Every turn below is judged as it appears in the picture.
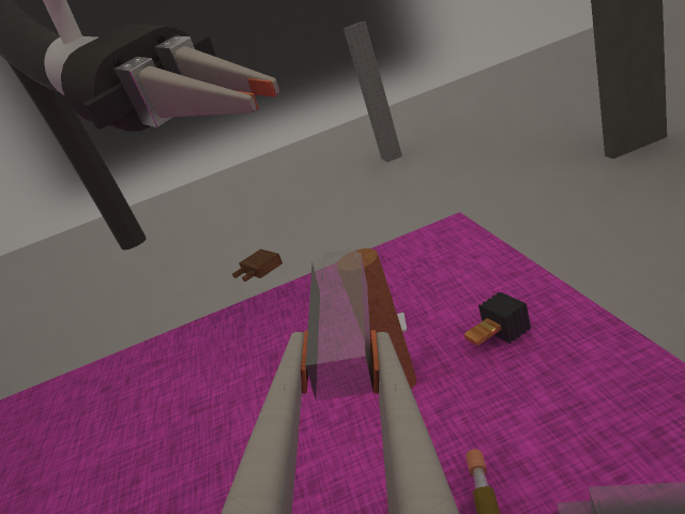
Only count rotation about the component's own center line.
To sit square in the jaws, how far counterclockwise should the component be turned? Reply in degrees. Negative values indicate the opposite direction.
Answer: -11
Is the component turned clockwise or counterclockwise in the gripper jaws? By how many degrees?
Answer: counterclockwise, 11 degrees
